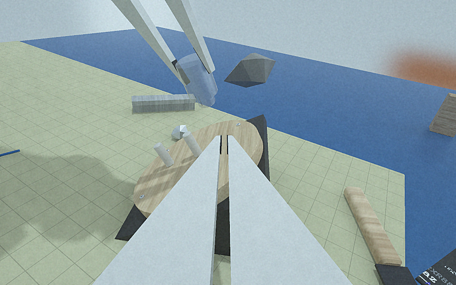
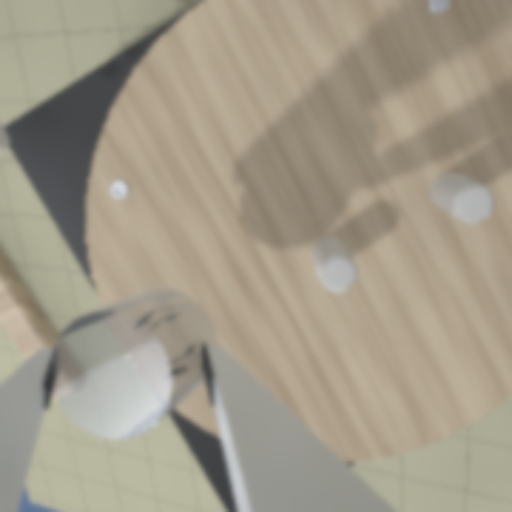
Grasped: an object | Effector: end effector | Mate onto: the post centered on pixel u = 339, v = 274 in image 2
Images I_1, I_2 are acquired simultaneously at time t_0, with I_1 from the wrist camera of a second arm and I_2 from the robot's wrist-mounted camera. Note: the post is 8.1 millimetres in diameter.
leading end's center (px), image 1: (207, 103)
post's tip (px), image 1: (186, 133)
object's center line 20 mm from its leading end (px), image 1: (198, 79)
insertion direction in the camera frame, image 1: [0.43, 0.79, 0.44]
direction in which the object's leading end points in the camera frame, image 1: [0.27, 0.72, 0.64]
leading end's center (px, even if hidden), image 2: (177, 335)
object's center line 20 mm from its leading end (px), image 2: (141, 357)
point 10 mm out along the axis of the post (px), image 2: (344, 284)
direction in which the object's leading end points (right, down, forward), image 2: [0.36, -0.23, 0.91]
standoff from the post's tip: 20.2 mm
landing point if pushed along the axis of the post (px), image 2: (183, 309)
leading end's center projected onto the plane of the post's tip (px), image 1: (219, 125)
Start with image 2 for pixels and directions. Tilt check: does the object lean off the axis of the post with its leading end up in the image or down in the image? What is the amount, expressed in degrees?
4° down
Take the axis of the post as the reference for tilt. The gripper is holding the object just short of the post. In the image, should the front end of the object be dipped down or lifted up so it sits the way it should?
up
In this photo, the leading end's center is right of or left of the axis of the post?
left
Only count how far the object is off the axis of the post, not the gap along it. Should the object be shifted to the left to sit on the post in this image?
No
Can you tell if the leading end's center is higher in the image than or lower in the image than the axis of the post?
lower
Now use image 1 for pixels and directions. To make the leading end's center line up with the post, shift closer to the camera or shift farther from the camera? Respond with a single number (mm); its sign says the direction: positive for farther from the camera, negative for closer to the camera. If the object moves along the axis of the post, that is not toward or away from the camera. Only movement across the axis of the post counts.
21.6
